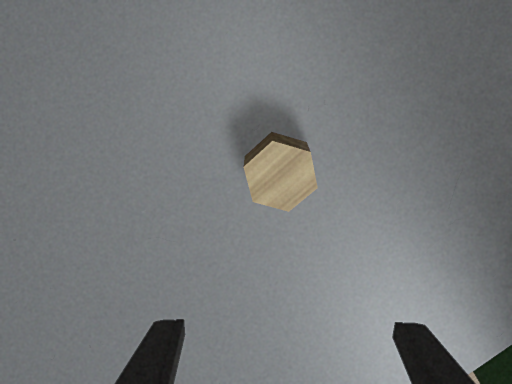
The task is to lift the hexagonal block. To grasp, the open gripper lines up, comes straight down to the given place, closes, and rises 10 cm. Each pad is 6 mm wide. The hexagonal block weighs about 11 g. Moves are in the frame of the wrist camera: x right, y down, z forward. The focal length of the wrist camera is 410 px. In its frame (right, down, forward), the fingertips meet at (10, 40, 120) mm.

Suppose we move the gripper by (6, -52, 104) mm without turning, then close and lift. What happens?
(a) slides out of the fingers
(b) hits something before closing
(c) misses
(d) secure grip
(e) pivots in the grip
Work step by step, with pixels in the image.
Open fingertips: (228, 168) and (340, 169)
Their height above the table: 4 mm
Way in: clear.
The fingers overlap it by 14 mm from their tips.
Width at the pads: 36 mm
Once gripped, the pads press on it about 15° from head-on.
Weight: about 11 g
Center of mass: (280, 171), 0 mm horizontally from the middle of where it's gripped
The pads can hold that.
Answer: d
